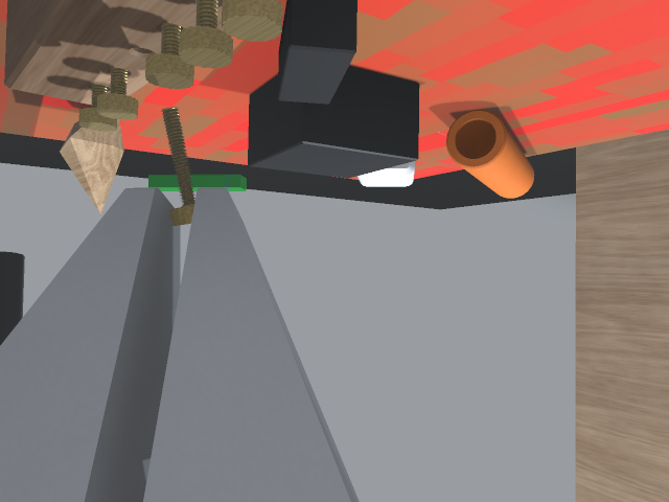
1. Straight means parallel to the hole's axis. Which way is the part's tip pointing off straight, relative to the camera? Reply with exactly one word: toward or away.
toward
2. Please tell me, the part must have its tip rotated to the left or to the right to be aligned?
To the right.
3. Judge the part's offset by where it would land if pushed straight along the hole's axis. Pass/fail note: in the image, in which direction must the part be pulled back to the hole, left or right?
Left
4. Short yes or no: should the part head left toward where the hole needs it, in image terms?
Yes
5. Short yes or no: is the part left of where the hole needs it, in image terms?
No
